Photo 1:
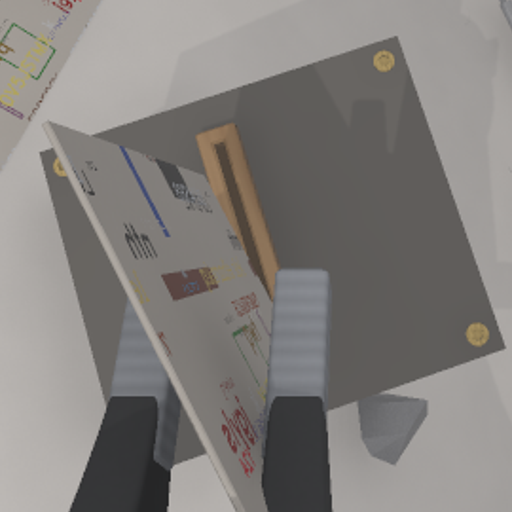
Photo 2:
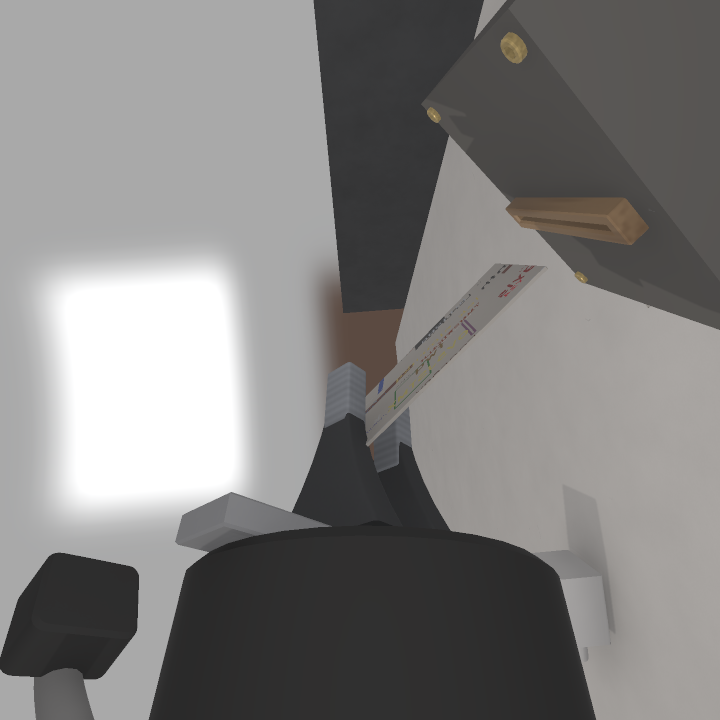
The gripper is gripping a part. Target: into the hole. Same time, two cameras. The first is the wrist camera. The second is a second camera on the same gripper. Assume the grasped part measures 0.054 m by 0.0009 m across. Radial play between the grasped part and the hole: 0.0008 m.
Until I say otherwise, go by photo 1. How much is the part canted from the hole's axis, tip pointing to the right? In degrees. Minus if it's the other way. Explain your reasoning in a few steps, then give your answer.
Tip at (260, 284)
50 mm back along its center line: (212, 302)
If it were straight, that would be at (212, 302)
The difference has a component of 0.0 px to the left
At about 6.38 px/mm, that's 0.0 / 6.38 = 0.0 mm
Its back end leans asin(0.0 / 50) = 0° that way
=> 0
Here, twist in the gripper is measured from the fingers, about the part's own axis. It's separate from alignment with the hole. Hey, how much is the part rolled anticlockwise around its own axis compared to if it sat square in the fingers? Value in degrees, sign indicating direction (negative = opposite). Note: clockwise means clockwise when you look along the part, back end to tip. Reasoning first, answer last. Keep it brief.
Across its tip, its midline runs from (205, 181) to (317, 391)
Square in the fingers, that would run from (263, 166) to (257, 408)
So it's rolled about 30° anticlockwise
=> 30
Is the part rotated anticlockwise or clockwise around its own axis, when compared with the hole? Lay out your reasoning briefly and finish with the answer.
Across its tip, its midline runs from (205, 181) to (317, 391)
Matched to the hole, that would run from (226, 172) to (295, 401)
So it's rolled about 11° anticlockwise
=> anticlockwise
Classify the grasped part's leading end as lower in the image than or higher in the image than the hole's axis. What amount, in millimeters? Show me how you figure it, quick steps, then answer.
Tip at (260, 284), hole at (251, 252)
Gap along the axis ≈ 16.9 mm
Pushed straight in, it lands at (270, 280)
Its miss has a component of 28.5 px toward the bottom of the picture
Scale that way ≈ 4.28 px/mm
Offset = 28.5 / 4.28 = 6.7 mm
=> lower, 6.7 mm
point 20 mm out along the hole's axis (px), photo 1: (236, 253)
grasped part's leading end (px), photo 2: (516, 265)
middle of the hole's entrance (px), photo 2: (554, 223)
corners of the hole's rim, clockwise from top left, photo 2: (515, 216), (606, 226), (612, 234), (519, 221)
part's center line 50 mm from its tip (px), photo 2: (397, 385)
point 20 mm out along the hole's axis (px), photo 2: (504, 274)
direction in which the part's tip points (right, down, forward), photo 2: [0.67, -0.71, -0.23]
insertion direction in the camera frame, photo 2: [0.67, -0.71, -0.23]
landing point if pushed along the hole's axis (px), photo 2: (561, 219)
